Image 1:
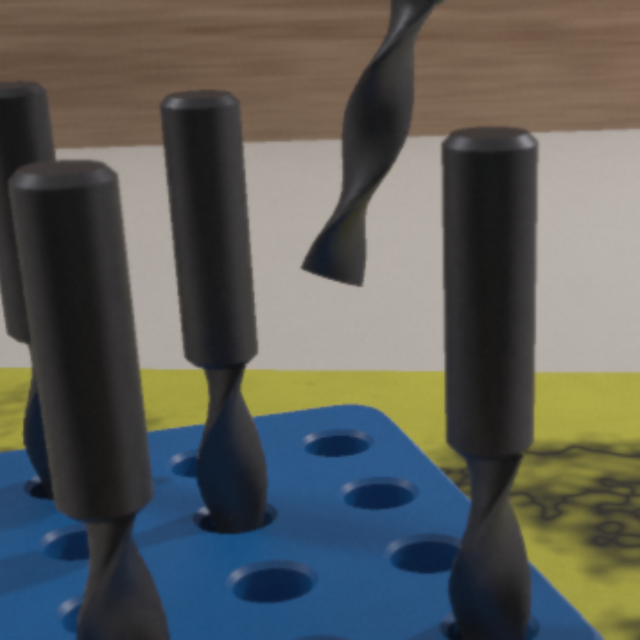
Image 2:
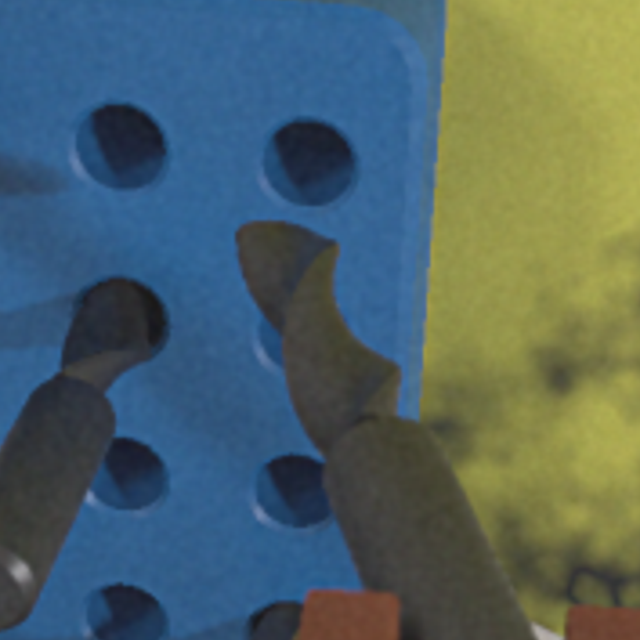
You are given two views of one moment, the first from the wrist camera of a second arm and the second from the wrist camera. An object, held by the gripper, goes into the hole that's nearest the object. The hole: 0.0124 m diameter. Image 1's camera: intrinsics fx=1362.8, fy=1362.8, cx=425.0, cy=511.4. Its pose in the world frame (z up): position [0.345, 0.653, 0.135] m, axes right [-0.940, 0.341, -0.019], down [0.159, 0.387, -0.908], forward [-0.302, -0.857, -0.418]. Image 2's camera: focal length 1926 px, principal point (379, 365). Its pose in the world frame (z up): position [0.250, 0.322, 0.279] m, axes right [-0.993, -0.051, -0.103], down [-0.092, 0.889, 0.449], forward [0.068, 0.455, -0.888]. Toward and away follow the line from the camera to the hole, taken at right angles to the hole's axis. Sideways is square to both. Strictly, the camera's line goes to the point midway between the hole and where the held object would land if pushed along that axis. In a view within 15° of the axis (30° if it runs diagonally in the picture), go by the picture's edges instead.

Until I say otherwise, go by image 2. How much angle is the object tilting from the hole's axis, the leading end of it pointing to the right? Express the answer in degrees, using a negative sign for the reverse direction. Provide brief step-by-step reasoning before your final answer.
Leading end at (282, 242)
50 mm back along its center line: (378, 458)
If it were straight, that would be at (206, 446)
The difference has a component of 166.2 px to the right
At about 10.34 px/mm, that's 166.2 / 10.34 = 16.1 mm
Its back end leans asin(16.1 / 50) = 19° that way, so its leading end points to the left
=> -19

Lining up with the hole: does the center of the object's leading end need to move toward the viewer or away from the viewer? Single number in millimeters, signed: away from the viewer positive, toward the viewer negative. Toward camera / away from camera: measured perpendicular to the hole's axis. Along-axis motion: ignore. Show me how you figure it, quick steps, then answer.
Image 2: leading end at (282, 242), hole at (307, 166)
Image 1: leading end at (331, 277), hole at (336, 442)
Let g be the gap along the axis, d the offset away from image 2's camera, and s the offset to the right in image 2
s ≈ 0.5 mm
In image 2 it looks 9.4 mm out along the axis: 0.38 g + 0.92 d = 9.4
In image 1 it looks 30.5 mm out along the axis: 0.93 g - 0.37 d - 0.01 s = 30.5
Solving: g = 31.7 mm, d = -2.9 mm
=> 2.9
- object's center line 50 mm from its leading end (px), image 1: (411, 1)
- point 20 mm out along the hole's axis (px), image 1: (331, 342)
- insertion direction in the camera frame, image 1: [0.02, 0.91, 0.42]
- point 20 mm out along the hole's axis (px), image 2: (285, 223)
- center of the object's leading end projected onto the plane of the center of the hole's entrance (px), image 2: (317, 149)
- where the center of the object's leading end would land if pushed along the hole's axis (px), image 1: (339, 437)

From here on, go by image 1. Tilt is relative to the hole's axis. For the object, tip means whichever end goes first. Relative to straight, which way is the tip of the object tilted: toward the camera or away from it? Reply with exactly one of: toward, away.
toward
